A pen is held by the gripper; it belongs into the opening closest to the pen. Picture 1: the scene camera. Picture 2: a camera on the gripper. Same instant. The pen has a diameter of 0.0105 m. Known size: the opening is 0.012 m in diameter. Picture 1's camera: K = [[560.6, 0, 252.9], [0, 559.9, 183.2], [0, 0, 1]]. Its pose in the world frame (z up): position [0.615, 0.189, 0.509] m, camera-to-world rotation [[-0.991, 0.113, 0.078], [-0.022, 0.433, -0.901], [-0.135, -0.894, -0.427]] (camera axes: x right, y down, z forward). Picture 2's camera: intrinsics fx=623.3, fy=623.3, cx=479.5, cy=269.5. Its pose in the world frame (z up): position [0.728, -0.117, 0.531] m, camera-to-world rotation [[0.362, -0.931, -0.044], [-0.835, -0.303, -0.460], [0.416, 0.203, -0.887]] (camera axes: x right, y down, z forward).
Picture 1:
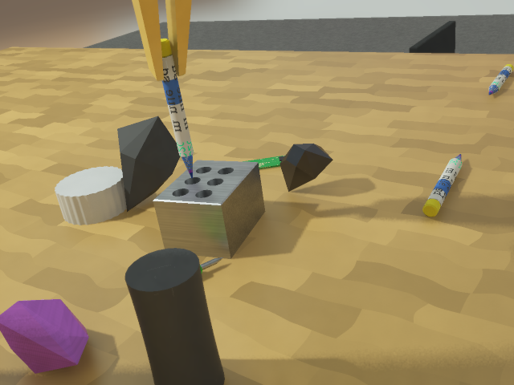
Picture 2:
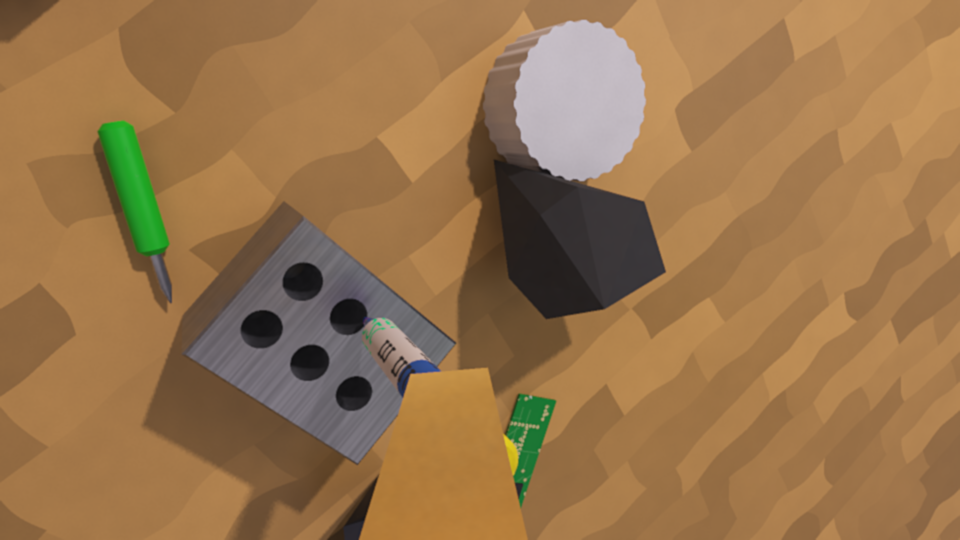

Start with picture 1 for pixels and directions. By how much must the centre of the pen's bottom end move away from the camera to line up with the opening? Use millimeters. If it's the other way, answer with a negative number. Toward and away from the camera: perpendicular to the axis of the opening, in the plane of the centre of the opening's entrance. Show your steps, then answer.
Picture 1: leading end at (192, 177), opening at (192, 180)
Picture 2: leading end at (365, 318), opening at (348, 316)
Let g be the gap along the axis, d the offset away from picture 1's camera, and s the offset to the right in picture 1
s ≈ 0.1 mm
In picture 1 it looks 2.3 mm out along the axis: 0.91 g + 0.4 d = 2.3
In picture 2 it looks 3.6 mm across the axis (right is positive): 0.69 d - 0.73 s = 3.6
Solving: g = 0.2 mm, d = 5.3 mm
=> -5.3
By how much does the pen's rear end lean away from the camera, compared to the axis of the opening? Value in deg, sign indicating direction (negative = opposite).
-3
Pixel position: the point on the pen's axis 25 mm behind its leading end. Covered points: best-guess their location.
(185, 147)
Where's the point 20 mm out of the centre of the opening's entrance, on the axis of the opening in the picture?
(187, 155)
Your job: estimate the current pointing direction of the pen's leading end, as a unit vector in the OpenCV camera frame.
[0.15, 0.87, 0.47]
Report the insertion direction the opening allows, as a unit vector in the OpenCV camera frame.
[0.14, 0.89, 0.43]
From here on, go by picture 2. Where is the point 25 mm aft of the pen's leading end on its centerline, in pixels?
(384, 340)
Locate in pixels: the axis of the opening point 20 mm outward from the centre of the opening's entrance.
(364, 335)
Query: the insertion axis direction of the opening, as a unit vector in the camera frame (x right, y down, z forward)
[-0.42, -0.20, 0.89]
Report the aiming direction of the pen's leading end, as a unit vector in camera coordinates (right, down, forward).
[-0.38, -0.18, 0.91]
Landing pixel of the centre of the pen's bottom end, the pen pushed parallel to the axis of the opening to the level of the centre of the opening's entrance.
(365, 318)
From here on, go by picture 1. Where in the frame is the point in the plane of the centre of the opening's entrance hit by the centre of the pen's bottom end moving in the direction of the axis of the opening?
(192, 177)
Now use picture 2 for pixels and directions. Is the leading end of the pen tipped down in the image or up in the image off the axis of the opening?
Down
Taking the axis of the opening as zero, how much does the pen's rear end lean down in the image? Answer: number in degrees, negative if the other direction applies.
-2
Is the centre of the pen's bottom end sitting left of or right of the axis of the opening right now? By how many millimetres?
5.2 mm right
